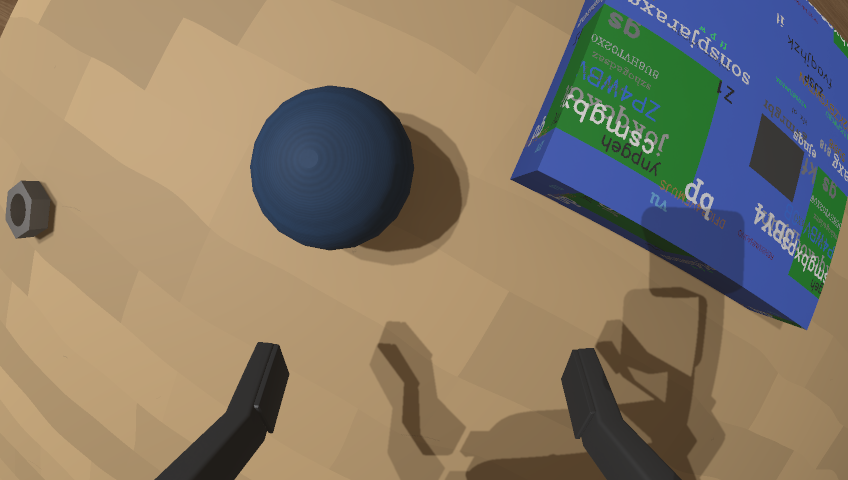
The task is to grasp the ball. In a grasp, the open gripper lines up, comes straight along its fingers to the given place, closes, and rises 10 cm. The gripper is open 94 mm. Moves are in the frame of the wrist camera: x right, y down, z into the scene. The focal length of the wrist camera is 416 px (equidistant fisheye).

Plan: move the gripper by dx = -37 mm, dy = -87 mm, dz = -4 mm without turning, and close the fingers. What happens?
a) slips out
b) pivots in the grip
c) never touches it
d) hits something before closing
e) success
a

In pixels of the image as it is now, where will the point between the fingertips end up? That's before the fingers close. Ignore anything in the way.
(311, 95)

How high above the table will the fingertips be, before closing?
58 mm

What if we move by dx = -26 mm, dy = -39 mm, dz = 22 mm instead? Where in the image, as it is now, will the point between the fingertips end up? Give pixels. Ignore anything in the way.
(355, 244)

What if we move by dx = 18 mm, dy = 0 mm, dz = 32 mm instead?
(470, 342)

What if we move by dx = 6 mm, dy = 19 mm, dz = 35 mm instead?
(440, 385)

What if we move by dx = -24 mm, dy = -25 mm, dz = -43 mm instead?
(315, 311)
